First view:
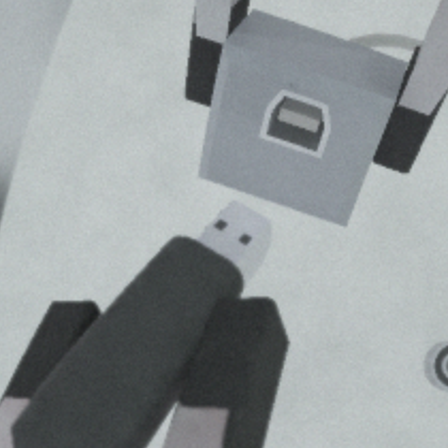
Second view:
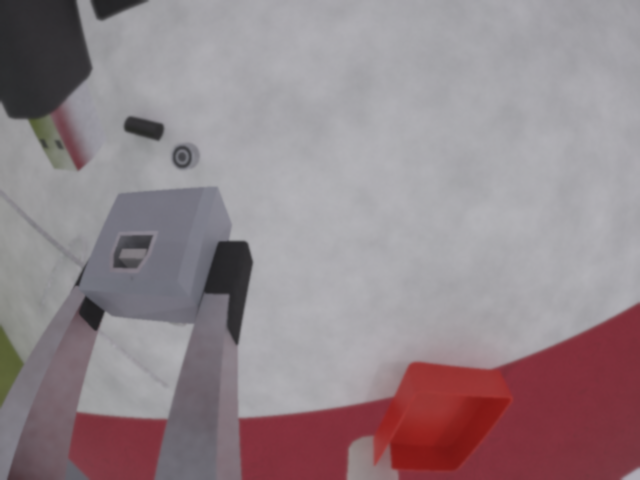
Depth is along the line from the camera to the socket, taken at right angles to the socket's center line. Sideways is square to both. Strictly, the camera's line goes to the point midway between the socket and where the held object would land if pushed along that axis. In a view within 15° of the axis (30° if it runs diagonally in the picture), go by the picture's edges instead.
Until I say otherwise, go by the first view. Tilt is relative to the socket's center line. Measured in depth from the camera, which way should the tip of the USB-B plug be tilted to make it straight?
Toward the camera

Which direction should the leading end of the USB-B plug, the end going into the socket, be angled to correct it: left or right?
left

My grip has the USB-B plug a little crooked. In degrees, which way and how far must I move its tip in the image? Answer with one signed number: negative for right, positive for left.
11°

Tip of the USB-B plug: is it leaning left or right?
Right.

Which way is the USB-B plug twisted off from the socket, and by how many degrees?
Clockwise, 6°

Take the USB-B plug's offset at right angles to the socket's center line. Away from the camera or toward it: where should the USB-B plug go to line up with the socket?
Toward it

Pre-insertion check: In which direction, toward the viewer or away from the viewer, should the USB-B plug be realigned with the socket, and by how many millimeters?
Toward the viewer, 2.8 mm

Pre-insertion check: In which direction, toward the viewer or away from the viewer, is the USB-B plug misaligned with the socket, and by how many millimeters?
Away from the viewer, 2.8 mm
